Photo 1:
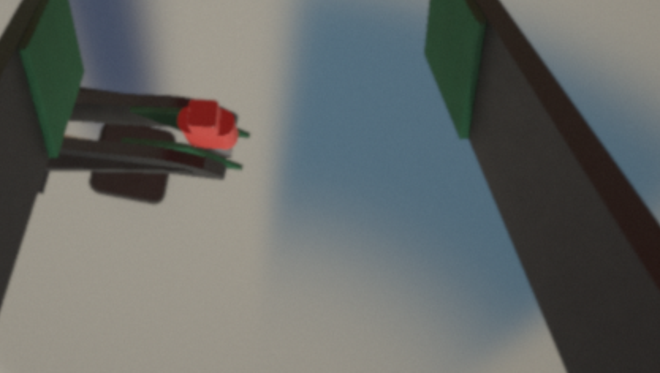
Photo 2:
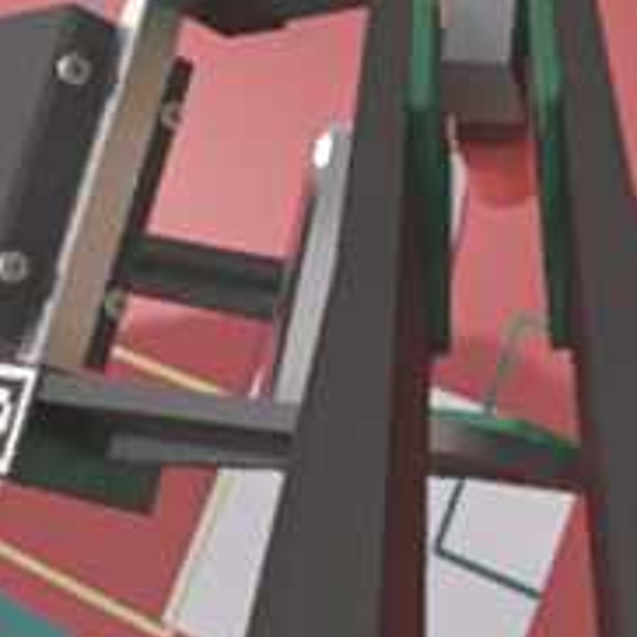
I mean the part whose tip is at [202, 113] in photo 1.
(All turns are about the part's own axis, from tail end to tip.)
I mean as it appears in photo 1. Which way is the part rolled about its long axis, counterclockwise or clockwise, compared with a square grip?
counterclockwise
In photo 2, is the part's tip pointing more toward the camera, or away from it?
away
